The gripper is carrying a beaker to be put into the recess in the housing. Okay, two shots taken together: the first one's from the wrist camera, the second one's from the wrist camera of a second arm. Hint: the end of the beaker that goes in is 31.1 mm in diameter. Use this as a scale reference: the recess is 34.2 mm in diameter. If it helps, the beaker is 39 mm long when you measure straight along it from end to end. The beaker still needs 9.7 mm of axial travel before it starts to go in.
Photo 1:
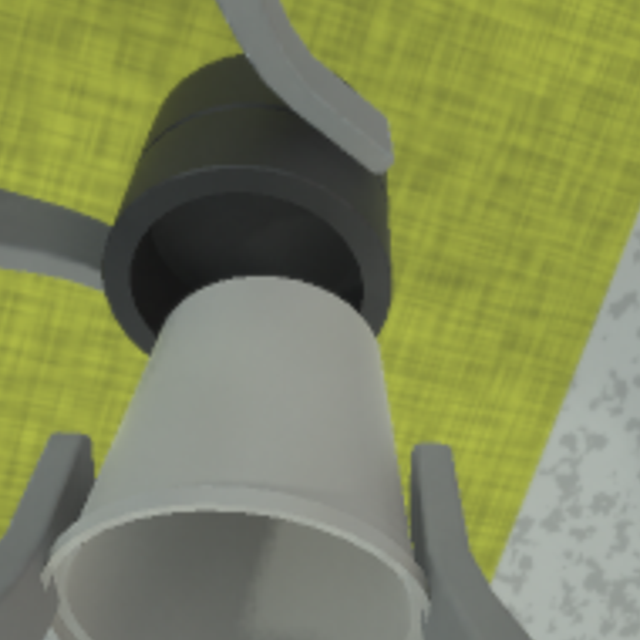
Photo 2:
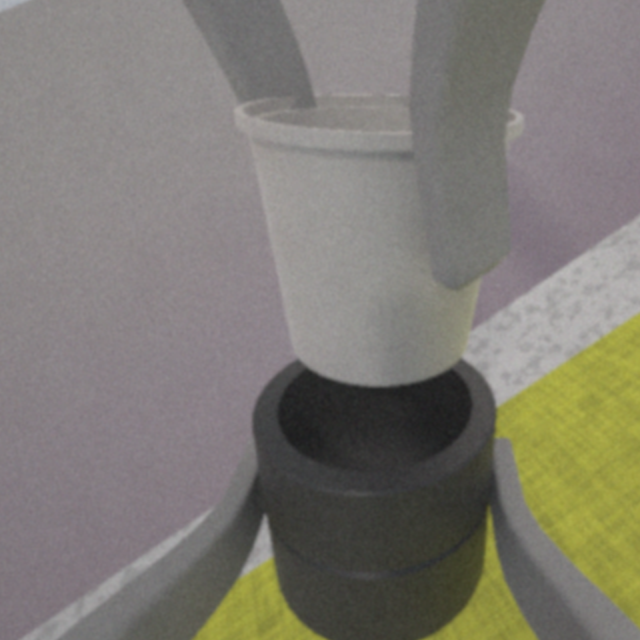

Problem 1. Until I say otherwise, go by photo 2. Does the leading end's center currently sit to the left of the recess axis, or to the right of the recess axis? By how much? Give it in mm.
1 mm right
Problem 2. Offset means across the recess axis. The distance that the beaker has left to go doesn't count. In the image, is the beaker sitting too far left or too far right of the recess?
Right
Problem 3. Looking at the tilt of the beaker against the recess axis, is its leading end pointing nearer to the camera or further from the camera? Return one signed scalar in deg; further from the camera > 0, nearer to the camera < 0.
-0.6
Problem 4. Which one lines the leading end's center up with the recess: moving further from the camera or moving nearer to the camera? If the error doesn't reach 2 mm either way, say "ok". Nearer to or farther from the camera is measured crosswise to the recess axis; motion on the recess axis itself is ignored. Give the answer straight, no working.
Nearer
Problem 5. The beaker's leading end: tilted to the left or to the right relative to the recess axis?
Left
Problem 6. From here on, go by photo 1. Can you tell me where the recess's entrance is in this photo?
(246, 290)
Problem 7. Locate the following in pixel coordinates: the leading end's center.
(269, 361)
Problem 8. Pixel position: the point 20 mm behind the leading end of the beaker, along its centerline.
(254, 480)
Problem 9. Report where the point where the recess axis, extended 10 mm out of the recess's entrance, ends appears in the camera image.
(238, 336)
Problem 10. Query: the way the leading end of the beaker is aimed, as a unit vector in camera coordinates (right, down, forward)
[0.06, -0.58, 0.81]
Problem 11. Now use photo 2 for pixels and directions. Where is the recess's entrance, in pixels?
(376, 399)
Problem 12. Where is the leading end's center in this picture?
(381, 334)
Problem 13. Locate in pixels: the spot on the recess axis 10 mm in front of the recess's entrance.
(374, 351)
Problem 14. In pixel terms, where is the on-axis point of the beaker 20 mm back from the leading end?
(381, 228)
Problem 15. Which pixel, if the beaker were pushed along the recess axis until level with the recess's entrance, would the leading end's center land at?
(382, 378)
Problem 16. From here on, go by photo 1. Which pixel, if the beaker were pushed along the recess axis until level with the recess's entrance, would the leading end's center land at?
(274, 315)
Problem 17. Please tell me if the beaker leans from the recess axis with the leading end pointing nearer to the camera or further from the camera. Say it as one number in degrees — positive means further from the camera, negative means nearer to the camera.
-1.9
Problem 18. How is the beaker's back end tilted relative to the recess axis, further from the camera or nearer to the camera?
Further
